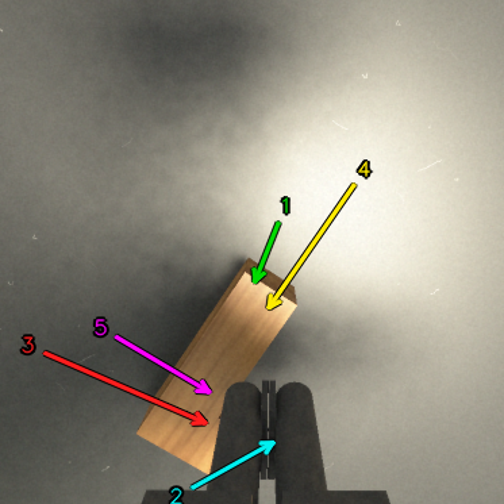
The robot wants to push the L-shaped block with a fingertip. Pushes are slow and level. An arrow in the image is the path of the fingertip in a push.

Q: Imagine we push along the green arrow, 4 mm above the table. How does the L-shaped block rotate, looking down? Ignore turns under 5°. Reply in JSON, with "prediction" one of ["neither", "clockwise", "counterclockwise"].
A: {"prediction": "neither"}
